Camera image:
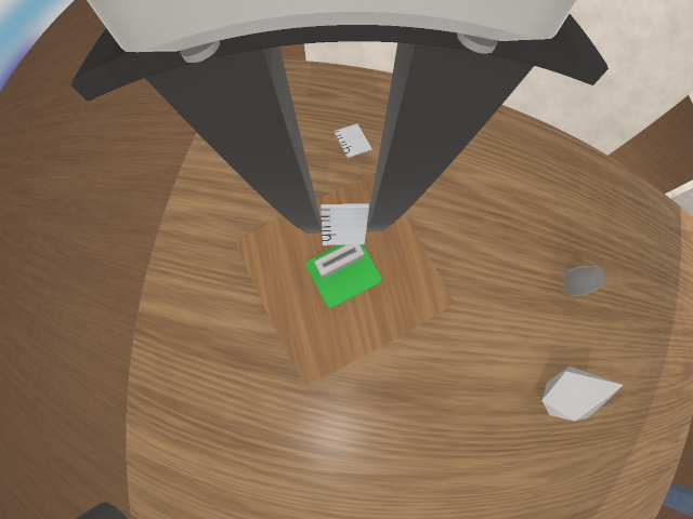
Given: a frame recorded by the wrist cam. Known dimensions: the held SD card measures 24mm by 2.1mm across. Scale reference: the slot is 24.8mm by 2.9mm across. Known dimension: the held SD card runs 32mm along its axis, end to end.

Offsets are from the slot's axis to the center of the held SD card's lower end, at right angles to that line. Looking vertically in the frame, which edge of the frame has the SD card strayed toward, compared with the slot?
The top edge
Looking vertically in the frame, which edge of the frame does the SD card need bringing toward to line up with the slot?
The bottom edge
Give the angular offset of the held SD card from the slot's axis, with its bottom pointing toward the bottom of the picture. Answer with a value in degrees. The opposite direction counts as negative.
+22
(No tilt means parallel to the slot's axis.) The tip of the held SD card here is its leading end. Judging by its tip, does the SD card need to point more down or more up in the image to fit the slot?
up
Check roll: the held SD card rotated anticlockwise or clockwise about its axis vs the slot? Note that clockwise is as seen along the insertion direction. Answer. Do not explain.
Clockwise
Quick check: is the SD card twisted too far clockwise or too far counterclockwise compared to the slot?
clockwise
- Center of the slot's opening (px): (339, 257)
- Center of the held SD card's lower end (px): (343, 243)
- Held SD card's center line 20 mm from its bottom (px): (344, 221)
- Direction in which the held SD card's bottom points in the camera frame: [-0.03, 0.55, 0.84]
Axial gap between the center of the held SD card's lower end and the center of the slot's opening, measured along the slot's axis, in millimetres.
Unclear when looking along the axis: roughly 28 to 49 mm. A look from the side would help.
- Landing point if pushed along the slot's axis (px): (342, 255)
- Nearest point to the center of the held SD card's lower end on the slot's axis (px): (339, 246)
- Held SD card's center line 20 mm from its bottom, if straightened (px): (344, 233)
